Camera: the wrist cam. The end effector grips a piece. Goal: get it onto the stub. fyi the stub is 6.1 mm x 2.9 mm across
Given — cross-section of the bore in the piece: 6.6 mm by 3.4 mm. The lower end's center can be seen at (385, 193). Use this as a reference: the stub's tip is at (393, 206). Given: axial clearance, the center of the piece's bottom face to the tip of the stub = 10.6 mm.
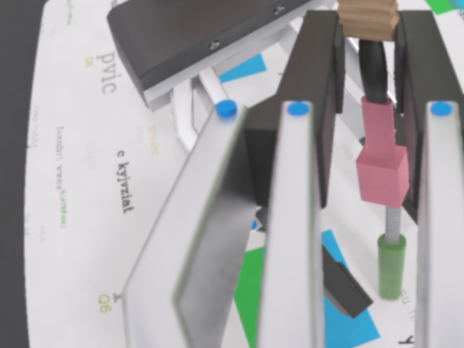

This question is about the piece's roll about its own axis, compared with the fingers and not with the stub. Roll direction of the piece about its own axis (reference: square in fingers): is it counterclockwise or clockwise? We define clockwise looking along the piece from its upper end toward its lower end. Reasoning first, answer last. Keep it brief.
Across its lower end, its midline runs from (365, 189) to (404, 197)
Square in the fingers, that would run from (364, 194) to (405, 192)
So it's rolled about 20° clockwise
Final answer: Clockwise

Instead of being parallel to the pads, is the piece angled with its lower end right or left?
Right

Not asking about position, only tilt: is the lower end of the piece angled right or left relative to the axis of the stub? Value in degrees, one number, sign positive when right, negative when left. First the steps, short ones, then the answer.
Lower end at (385, 193)
50 mm back along its center line: (374, 84)
If it were straight, that would be at (385, 109)
The difference has a component of 12.1 px left
At about 3.34 px/mm, that's 12.1 / 3.34 = 3.6 mm
Its upper end leans asin(3.6 / 50) = 4° that way, so its lower end points right
Final answer: 4

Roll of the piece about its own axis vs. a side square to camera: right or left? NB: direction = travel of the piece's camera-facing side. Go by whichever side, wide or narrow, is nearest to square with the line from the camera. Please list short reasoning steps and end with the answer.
Across its lower end, its midline runs from (365, 189) to (404, 197)
Square to the camera, that would run from (364, 195) to (405, 191)
So it's rolled about 22° left
Final answer: Left

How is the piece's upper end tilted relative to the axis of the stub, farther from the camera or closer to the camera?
Farther

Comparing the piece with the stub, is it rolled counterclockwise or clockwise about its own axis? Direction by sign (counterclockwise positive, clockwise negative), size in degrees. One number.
-16

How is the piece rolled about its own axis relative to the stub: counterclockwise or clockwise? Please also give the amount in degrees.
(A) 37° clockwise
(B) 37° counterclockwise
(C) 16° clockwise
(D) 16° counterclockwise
C

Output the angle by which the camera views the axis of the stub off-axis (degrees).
28°

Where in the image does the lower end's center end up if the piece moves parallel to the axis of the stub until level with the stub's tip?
(385, 206)
